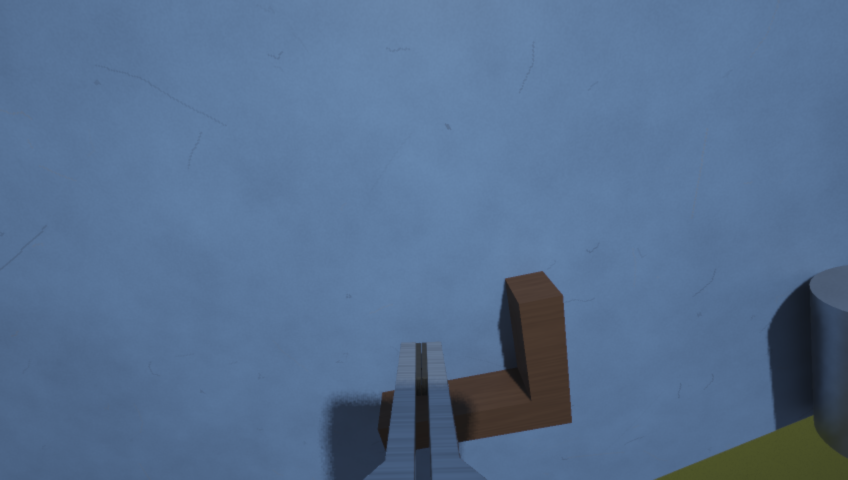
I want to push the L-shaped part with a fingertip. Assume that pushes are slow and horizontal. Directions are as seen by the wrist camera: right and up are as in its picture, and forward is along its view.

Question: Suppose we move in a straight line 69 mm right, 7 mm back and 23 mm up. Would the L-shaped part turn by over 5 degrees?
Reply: Yes.
